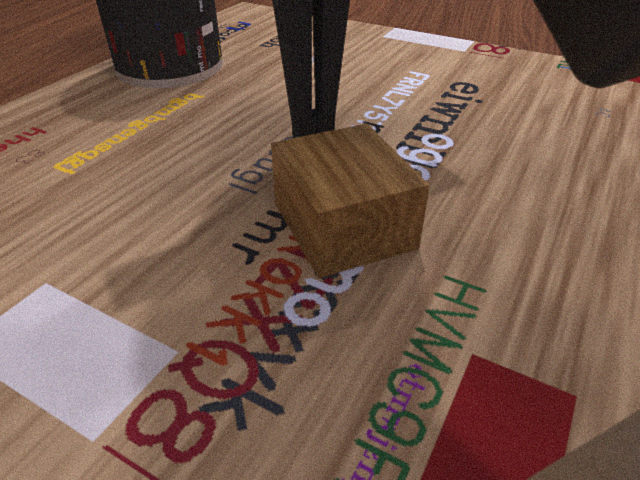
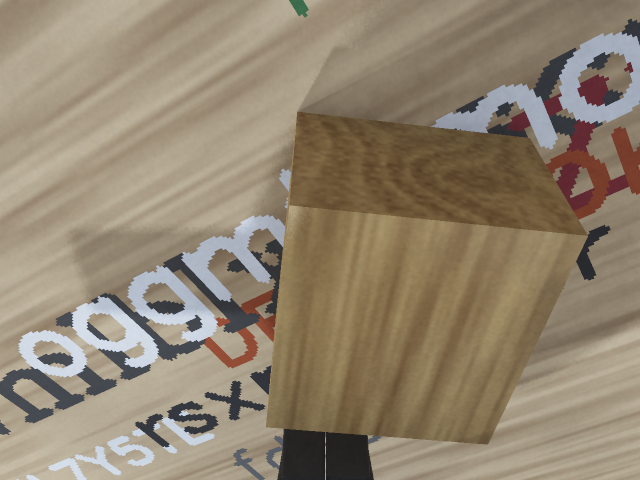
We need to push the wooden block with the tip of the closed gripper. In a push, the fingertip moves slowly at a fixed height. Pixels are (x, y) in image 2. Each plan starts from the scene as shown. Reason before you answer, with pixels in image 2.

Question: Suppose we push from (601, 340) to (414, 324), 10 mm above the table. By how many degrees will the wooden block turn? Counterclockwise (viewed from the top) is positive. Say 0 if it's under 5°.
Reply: Center of mass: (396, 284)
Looking along the push, its line passes 13 mm left of the center of mass.
Pushing on the left turns it clockwise.
Answer: -29

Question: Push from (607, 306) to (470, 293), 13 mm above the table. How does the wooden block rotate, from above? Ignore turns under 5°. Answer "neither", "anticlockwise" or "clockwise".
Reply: Center of mass: (396, 284)
Looking along the push, its line passes 1 mm left of the center of mass.
That leaves almost no lever to turn it.
Answer: neither
